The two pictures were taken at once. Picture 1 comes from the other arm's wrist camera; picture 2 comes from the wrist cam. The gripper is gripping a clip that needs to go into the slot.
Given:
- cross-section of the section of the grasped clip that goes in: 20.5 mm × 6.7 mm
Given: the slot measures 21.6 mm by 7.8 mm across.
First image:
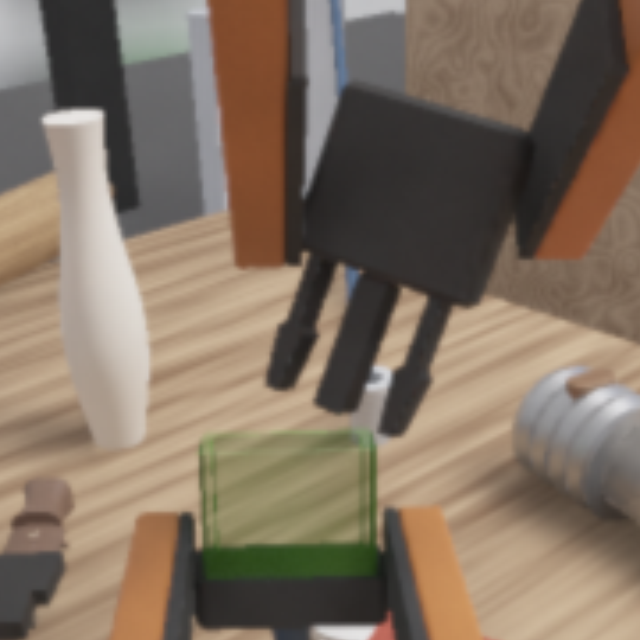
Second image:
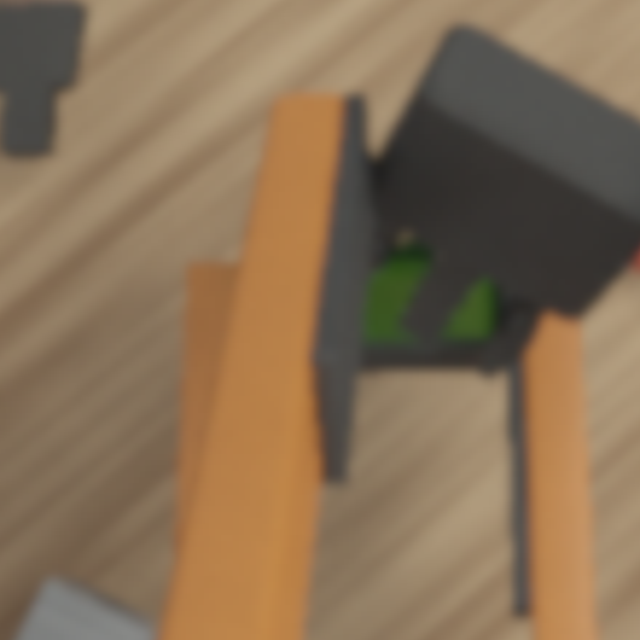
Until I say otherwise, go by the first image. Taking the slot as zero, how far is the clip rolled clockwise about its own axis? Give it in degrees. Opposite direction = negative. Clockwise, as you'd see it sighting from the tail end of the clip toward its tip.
25
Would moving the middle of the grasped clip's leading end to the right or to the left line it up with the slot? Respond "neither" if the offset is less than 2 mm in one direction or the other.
left
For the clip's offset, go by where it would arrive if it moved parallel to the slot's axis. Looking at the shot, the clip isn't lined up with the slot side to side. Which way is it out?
Right
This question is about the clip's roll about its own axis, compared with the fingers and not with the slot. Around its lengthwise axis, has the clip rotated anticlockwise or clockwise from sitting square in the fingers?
clockwise
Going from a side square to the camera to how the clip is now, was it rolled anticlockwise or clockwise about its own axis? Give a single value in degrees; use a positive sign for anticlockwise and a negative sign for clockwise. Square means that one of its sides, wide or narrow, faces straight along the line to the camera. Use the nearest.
-17
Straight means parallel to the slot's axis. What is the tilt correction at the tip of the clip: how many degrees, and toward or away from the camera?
5° away from the camera
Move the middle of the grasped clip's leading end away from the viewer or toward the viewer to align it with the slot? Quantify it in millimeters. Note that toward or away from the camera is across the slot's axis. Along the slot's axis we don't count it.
13 mm away
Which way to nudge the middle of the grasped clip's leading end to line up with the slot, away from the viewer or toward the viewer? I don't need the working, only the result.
away
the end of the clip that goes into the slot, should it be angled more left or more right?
right
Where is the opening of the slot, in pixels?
(286, 441)
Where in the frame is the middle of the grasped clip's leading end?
(333, 410)
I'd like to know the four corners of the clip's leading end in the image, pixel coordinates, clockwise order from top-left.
(262, 385), (281, 384), (405, 435), (390, 438)
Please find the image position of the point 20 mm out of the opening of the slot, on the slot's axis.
(283, 303)
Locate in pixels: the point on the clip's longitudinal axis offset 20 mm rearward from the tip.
(387, 262)
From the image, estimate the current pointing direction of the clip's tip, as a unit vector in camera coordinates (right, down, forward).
[-0.32, 0.92, 0.23]
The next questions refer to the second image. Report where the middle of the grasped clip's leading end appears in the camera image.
(424, 313)
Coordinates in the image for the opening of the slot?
(373, 230)
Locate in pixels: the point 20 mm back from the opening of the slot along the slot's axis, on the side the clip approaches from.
(357, 148)
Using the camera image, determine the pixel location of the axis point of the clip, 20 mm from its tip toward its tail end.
(489, 221)
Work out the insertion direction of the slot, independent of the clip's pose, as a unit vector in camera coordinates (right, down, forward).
[0.03, 0.50, 0.87]
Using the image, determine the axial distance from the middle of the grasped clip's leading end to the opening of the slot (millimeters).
8
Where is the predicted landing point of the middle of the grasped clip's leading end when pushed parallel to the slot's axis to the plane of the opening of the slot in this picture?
(429, 340)
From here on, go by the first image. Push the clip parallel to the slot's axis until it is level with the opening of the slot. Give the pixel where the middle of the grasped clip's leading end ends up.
(334, 468)
